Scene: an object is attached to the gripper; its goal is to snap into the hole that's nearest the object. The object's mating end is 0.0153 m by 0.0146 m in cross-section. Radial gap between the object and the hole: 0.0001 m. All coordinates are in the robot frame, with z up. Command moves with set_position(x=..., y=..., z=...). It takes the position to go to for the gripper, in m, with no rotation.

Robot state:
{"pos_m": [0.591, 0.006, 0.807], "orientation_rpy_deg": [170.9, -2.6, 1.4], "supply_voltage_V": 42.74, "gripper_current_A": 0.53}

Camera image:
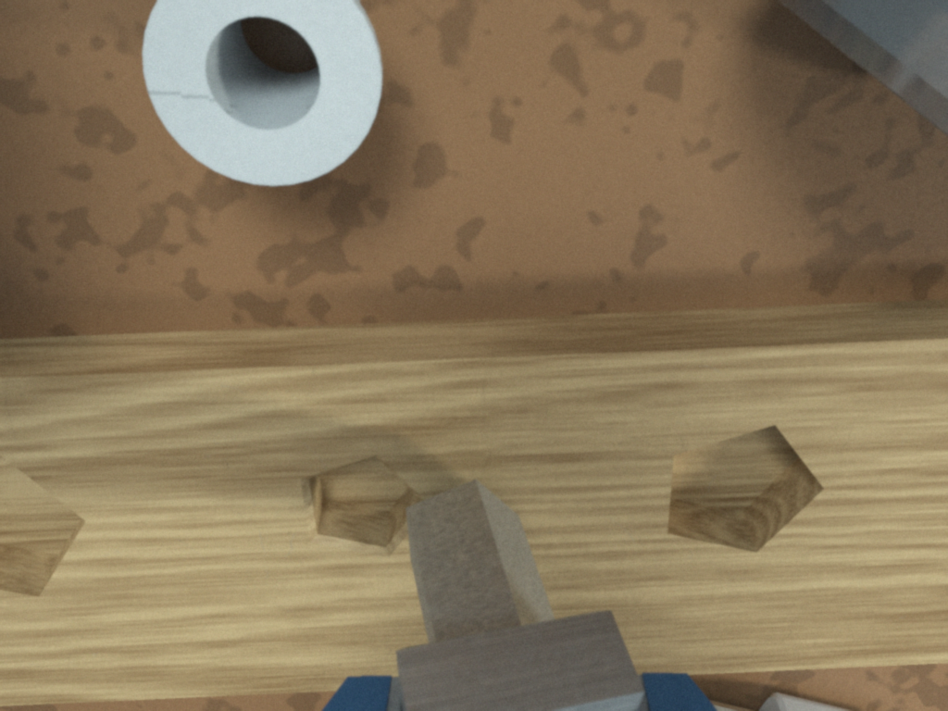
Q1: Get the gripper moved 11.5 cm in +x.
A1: set_position(x=0.706, y=0.006, z=0.807)

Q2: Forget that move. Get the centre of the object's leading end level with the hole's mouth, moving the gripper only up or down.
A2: set_position(x=0.591, y=0.006, z=0.802)

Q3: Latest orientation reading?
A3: [170.9, -2.6, 1.4]
